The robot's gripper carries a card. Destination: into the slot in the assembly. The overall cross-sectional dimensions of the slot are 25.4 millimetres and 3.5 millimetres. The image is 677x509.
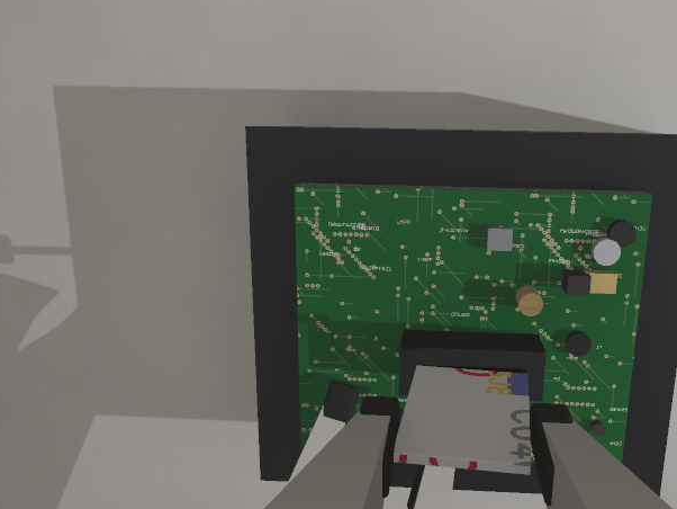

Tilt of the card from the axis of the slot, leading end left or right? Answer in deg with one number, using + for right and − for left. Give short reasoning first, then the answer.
Leading end at (471, 373)
30 mm back along its center line: (461, 457)
If it were straight, that would be at (477, 435)
The difference has a component of 18.1 px left
At about 5.74 px/mm, that's 18.1 / 5.74 = 3.2 mm
Its back end leans asin(3.2 / 30) = 6° that way, so its leading end points right
Answer: 6
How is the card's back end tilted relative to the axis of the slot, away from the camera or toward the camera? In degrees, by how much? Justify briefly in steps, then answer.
If it were straight, the card would be seen about 21° from end-on
It's seen about 30° from end-on
Its back end leans 30 - 21 = 9° away from the camera, so its leading end points toward the camera
Answer: Away, 9 degrees
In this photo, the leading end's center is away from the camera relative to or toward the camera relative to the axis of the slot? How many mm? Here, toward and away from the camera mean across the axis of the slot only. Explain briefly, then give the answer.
Leading end at (471, 373), slot at (471, 374)
Gap along the axis ≈ 11.9 mm
Pushed straight in, it lands at (469, 354)
Its miss has a component of 19.5 px toward the camera
Scale that way ≈ 4.01 px/mm
Offset = 19.5 / 4.01 = 4.9 mm
Answer: Toward, 4.9 mm
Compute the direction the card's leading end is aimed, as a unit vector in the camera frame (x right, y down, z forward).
[0.15, -0.40, 0.91]
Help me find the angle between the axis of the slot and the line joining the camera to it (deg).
21 degrees
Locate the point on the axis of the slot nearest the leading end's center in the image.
(473, 394)
